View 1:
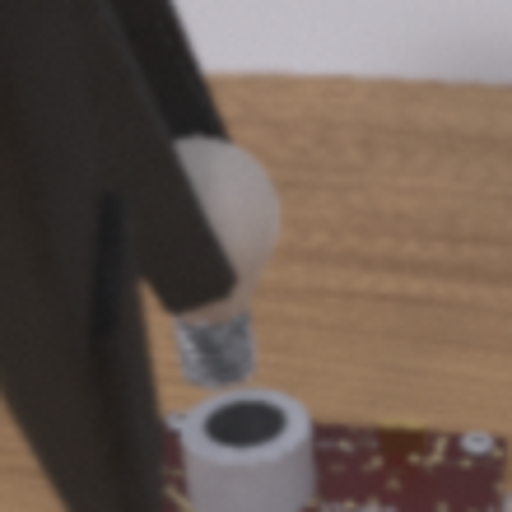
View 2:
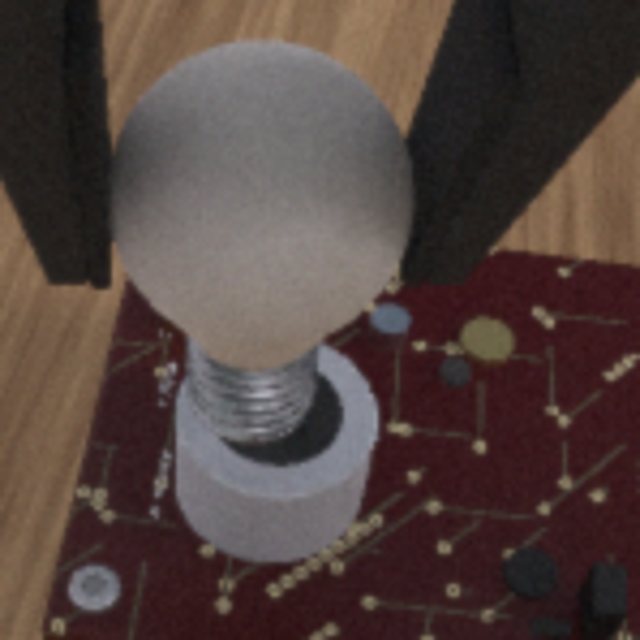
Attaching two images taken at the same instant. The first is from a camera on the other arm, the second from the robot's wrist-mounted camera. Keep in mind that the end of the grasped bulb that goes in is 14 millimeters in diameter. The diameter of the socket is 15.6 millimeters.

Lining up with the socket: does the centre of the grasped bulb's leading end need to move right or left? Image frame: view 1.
Right

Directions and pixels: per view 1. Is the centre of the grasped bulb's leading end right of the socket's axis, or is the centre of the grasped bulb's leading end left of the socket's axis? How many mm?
Left, 3.7 mm

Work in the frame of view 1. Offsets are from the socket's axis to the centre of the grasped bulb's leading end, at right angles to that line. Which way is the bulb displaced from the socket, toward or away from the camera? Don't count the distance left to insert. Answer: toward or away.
away

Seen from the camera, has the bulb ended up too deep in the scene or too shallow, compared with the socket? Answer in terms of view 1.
Too deep
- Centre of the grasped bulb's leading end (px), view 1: (219, 371)
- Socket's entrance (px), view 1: (245, 423)
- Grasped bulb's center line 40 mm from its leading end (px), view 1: (191, 168)
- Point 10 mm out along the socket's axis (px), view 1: (240, 377)
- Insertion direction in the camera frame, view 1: [0.07, 0.76, 0.65]
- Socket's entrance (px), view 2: (277, 410)
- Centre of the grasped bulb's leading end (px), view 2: (250, 393)
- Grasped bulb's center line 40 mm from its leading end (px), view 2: (264, 118)
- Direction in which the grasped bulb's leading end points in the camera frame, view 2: [0.02, 0.64, 0.76]
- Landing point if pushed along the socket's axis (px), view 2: (246, 440)
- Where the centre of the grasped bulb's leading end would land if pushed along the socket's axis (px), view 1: (224, 412)

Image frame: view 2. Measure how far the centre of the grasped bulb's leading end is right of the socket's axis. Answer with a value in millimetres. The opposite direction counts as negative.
-3.2

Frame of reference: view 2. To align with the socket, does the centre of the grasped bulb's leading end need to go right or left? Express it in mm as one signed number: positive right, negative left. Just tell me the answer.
3.2
